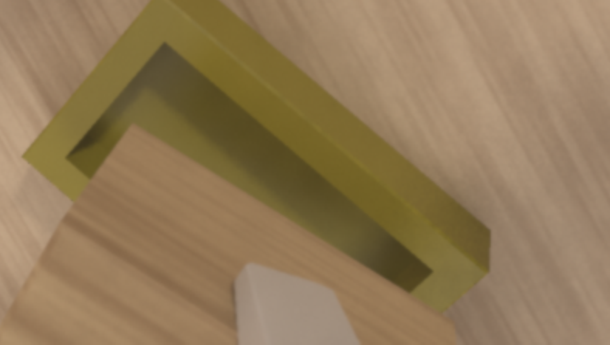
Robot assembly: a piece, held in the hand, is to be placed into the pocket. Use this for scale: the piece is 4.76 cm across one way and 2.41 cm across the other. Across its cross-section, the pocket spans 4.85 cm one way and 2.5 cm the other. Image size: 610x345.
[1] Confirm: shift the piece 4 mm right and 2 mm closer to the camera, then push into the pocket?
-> No. That move goes the wrong way. Tilt the piece's tail end 2 deg left and 7 deg farther from the camera, pivoting on its leading end. Turn it 10 deg clockwise, as seen from its tail end. Shift the piece 4 mm left and 2 mm closer to the camera. Then push it straight in.
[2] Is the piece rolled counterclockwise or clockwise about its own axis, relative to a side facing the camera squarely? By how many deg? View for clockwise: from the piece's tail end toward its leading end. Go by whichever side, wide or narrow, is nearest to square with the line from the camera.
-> clockwise, 15 deg
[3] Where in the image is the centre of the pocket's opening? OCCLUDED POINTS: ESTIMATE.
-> (242, 212)
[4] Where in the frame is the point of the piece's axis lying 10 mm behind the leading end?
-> (234, 325)
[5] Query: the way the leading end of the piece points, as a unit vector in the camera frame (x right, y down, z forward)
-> [0.22, -0.18, 0.96]
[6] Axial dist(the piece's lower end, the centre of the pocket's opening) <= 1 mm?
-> no
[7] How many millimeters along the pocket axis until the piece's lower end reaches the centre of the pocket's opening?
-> 14 mm
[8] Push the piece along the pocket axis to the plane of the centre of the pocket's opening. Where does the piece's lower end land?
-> (264, 239)
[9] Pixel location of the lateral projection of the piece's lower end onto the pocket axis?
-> (220, 260)
